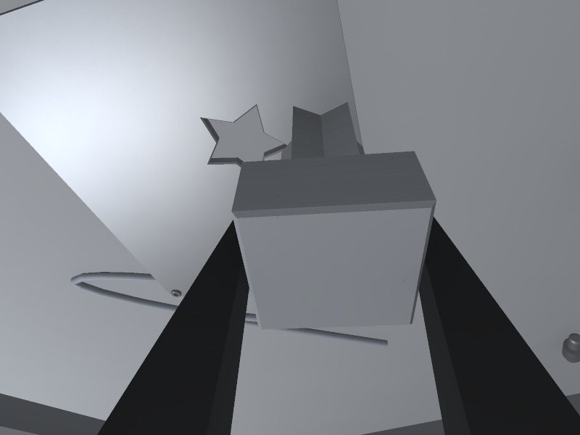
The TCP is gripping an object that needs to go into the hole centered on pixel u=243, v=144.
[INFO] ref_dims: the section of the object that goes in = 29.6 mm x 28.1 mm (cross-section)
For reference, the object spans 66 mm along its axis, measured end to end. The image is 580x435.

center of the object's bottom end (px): [321, 137]
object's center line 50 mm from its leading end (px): [329, 231]
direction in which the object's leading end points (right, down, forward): [0.02, -0.64, 0.77]
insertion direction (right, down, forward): [0.05, -0.73, 0.68]
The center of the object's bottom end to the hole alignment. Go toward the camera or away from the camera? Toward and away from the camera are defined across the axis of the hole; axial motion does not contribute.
away
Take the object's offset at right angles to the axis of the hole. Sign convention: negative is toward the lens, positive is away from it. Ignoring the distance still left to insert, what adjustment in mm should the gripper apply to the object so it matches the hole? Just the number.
9.8
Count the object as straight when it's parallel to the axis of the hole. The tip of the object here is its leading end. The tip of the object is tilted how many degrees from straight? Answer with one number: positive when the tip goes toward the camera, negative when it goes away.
-7.4°
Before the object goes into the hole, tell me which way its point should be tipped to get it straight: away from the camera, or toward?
Toward
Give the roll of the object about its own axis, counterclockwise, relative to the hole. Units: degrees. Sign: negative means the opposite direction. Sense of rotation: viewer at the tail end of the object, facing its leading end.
-10.6
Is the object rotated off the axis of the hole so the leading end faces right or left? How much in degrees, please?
left, 0.7 deg
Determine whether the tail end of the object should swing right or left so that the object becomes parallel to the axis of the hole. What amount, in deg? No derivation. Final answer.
left, 0.7 deg
